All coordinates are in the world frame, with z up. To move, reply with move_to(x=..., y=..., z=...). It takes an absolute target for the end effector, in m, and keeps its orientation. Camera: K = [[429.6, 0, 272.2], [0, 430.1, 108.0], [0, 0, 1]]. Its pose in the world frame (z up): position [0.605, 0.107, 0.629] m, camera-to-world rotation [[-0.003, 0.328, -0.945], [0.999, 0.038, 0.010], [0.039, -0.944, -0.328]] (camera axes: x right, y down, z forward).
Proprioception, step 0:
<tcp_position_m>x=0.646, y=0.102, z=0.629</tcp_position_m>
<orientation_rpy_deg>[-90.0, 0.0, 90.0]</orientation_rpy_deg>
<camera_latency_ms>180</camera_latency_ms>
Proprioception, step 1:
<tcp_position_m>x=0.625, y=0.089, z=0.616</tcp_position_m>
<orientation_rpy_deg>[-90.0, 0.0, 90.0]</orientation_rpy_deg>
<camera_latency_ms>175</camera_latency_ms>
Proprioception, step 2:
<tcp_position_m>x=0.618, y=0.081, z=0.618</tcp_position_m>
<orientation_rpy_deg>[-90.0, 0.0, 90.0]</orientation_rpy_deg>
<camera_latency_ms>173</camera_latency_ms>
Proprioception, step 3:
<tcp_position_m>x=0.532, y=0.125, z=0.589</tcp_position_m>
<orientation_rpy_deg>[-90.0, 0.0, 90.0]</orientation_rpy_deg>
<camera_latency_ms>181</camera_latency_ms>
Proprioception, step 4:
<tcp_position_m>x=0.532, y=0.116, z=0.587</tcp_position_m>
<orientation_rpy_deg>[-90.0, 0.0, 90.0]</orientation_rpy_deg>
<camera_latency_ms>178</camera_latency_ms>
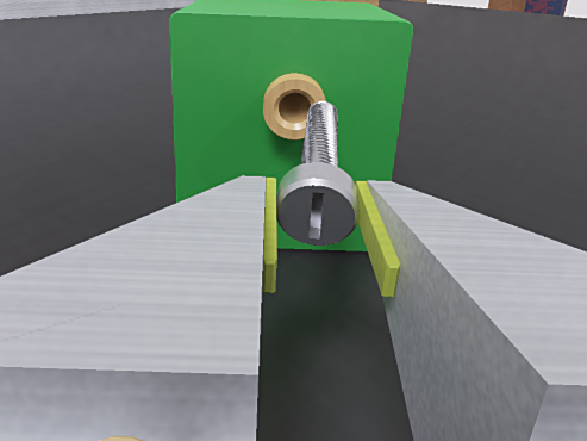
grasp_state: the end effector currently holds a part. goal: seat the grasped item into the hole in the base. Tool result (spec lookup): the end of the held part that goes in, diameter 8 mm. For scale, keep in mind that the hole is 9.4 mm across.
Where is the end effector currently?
x=0.532, y=0.116, z=0.587
